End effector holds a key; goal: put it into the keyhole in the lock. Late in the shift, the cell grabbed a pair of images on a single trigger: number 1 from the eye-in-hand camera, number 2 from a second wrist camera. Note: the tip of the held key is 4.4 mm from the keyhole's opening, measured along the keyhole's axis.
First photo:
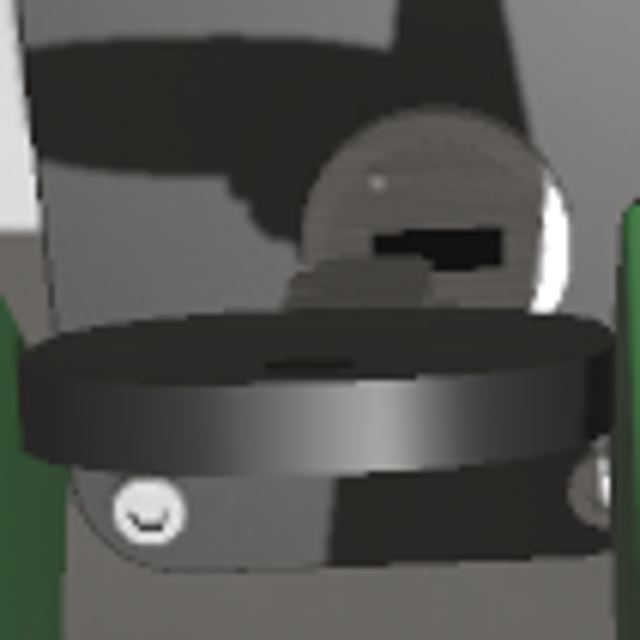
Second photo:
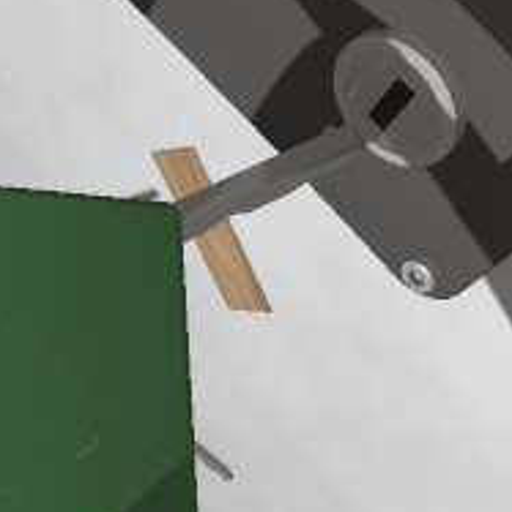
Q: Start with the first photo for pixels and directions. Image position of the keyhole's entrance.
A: (437,250)

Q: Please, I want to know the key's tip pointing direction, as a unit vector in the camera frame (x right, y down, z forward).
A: [-0.03, -0.16, 0.99]

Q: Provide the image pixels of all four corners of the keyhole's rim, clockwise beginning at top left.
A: (370,231), (502,226), (504,268), (373,274)

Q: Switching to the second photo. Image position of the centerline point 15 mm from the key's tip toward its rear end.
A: (263,184)

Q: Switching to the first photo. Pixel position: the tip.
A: (367,276)

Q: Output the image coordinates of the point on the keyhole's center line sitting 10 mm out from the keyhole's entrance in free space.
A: (434,296)

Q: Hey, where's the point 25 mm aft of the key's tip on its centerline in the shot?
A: (347,324)

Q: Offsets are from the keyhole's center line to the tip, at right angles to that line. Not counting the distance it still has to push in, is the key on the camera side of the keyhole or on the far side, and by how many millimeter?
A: On the far side, 1 mm.

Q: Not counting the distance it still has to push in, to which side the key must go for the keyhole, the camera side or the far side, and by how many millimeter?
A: To the camera side, 1 mm.

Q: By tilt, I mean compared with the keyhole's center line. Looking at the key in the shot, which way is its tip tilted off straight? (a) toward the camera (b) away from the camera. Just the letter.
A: b

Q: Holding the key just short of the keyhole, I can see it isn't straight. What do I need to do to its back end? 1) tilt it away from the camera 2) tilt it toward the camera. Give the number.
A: 1

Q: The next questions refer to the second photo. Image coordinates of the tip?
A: (356,141)

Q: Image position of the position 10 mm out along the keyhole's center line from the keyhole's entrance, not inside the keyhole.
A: (342,144)

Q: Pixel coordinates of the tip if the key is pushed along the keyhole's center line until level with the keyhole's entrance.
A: (376,125)

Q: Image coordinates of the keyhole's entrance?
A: (391,104)

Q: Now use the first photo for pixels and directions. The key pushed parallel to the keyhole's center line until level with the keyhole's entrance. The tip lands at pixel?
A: (371,257)
